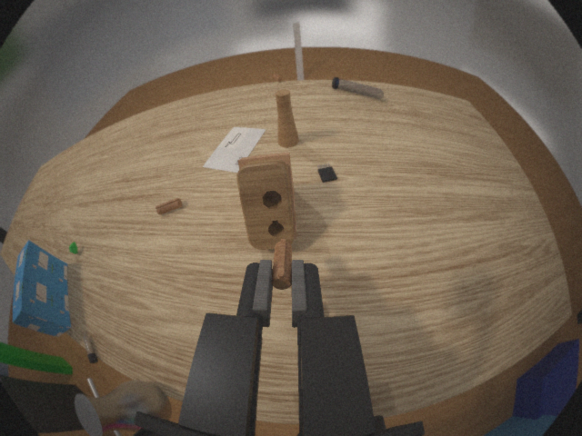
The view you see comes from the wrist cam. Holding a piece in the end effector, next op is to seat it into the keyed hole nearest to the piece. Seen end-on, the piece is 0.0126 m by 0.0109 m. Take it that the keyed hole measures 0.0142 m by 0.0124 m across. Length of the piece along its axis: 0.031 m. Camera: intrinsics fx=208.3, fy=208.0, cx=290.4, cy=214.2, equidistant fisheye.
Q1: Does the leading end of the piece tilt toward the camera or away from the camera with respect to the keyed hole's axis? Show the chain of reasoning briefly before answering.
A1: If it were straight, the piece would be seen about 33° from end-on
It's seen about 40° from end-on
Its rear end leans 40 - 33 = 7° away from the camera, so its leading end points toward the camera
=> toward

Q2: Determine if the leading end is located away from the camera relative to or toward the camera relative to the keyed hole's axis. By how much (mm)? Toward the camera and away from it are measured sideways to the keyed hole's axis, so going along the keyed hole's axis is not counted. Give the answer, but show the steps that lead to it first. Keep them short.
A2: Leading end at [283, 247], keyed hole at [276, 229]
Gap along the axis ≈ 27.1 mm
Pushed straight in, it lands at [285, 227]
Its miss has a component of 3.0 px toward the camera
Scale that way ≈ 1.16 px/mm
Offset = 3.0 / 1.16 = 2.6 mm
=> toward, 2.6 mm

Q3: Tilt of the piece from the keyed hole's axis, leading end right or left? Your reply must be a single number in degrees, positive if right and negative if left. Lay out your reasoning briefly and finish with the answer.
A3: Leading end at [283, 247]
30 mm back along its center line: [281, 282]
If it were straight, that would be at [280, 277]
The difference has a component of 1.6 px right
At about 1.88 px/mm, that's 1.6 / 1.88 = 0.9 mm
Its rear end leans asin(0.9 / 30) = 2° that way, so its leading end points left
=> -2

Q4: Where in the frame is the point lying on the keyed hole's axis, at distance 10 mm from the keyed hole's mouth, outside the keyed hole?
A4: [275, 236]

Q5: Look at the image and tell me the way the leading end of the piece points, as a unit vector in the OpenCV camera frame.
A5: [0.00, -0.51, 0.86]
